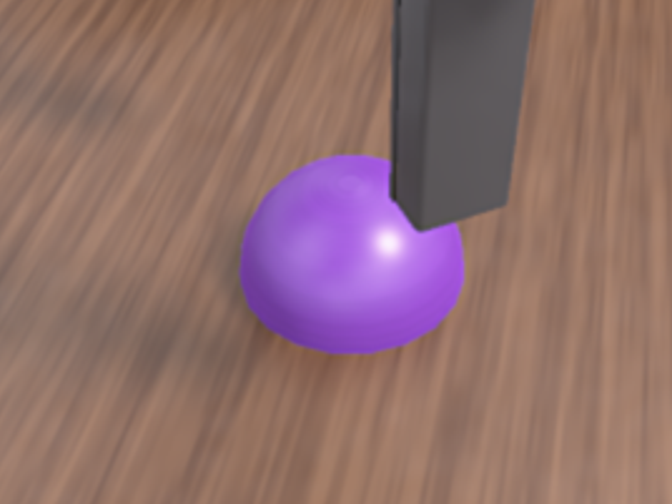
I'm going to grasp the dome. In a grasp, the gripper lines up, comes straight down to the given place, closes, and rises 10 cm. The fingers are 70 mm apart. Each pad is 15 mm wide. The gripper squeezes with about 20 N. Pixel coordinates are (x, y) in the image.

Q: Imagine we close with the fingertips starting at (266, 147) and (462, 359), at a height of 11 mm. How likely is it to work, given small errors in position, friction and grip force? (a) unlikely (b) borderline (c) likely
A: b
